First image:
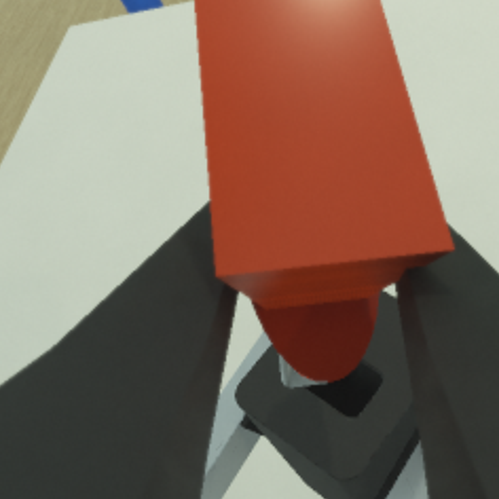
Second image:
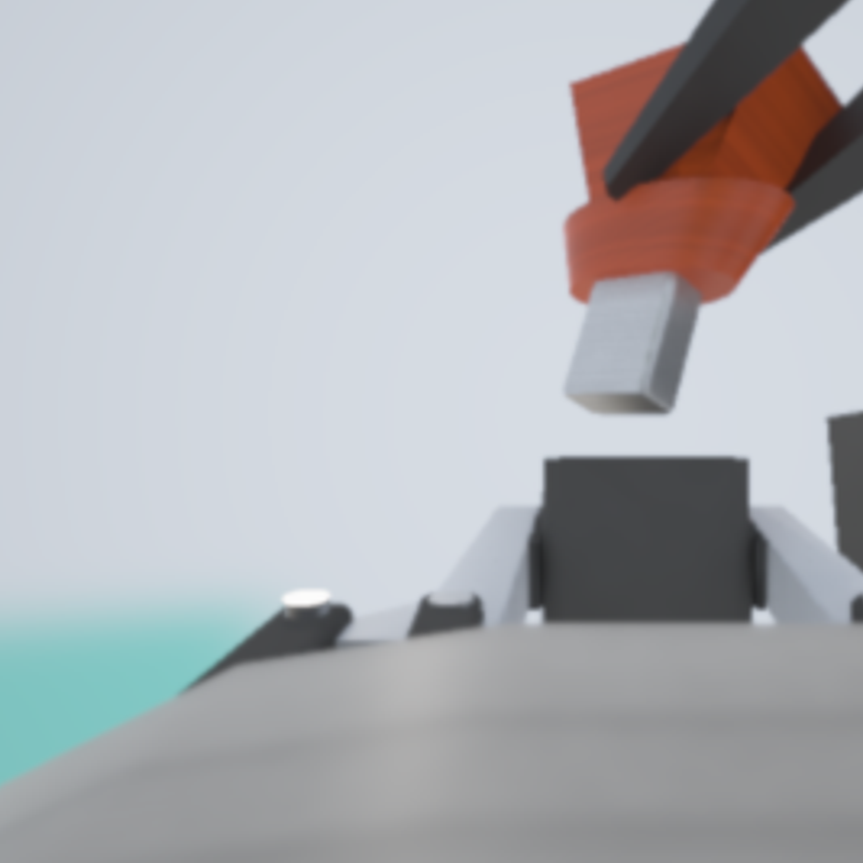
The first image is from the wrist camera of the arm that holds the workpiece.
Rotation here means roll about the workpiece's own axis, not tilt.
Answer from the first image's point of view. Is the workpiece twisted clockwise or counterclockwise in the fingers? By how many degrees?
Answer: 9° counterclockwise

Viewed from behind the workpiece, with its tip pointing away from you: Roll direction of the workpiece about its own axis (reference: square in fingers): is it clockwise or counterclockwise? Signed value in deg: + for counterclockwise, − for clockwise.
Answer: 9
